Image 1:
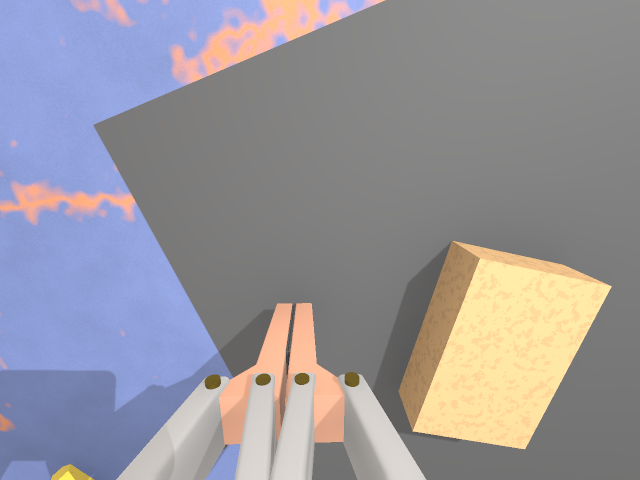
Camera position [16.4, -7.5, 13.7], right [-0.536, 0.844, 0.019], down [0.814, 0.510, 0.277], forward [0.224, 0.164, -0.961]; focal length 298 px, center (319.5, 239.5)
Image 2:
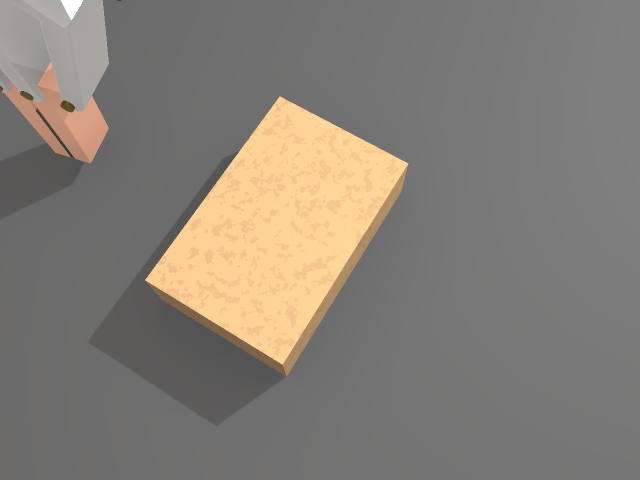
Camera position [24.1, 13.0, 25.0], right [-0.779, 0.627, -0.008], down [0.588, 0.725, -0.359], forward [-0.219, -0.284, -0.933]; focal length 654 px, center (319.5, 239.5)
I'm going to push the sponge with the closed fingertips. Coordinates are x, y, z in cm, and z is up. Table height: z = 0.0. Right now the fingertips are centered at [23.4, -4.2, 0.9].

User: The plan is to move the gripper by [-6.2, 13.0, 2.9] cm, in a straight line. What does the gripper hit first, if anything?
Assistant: The sponge

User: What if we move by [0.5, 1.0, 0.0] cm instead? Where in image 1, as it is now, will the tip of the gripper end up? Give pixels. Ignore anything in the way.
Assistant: [305, 337]

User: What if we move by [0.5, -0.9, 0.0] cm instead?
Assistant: [274, 318]
